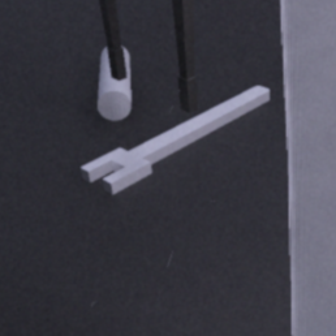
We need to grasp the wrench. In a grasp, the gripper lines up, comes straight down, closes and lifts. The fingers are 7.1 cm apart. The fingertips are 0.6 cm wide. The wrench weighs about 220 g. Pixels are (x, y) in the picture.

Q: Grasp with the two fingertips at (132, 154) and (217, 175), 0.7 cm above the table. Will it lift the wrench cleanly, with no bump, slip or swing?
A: No
